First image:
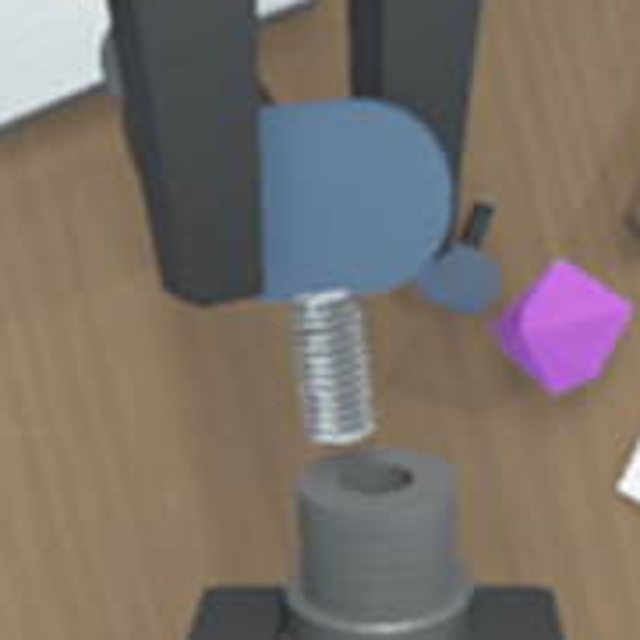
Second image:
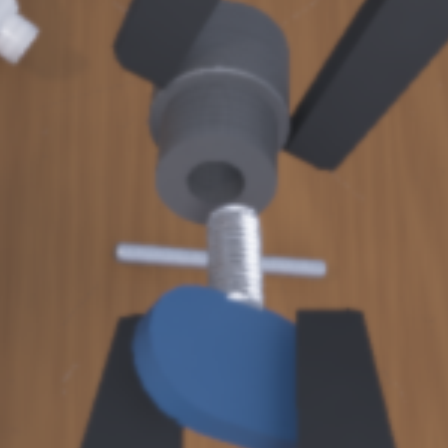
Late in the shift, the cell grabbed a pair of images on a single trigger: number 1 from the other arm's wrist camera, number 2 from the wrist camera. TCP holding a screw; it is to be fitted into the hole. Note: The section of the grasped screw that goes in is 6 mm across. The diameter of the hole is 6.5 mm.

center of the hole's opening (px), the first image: [375, 478]
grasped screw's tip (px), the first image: [339, 432]
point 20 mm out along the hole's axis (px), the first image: [370, 249]
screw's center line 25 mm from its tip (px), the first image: [307, 138]
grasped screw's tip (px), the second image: [233, 222]
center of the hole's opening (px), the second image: [215, 182]
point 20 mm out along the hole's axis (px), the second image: [208, 317]
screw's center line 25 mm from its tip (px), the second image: [238, 413]
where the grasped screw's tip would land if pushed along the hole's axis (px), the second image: [234, 198]
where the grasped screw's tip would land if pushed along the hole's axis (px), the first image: [341, 474]
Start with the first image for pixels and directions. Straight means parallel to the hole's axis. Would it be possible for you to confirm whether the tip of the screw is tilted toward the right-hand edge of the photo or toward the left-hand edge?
It is tilted toward the right-hand edge.
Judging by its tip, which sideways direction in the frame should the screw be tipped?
Left
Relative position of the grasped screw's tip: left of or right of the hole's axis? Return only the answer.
left
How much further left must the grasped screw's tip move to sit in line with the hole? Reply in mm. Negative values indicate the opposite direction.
-2.9
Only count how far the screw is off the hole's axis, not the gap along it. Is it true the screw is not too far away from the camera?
No
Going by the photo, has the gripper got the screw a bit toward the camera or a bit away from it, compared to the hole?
A bit away from the camera, 1.1 mm.
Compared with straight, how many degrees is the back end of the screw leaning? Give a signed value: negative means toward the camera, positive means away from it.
+3°
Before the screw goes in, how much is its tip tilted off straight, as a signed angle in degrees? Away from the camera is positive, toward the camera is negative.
-3°
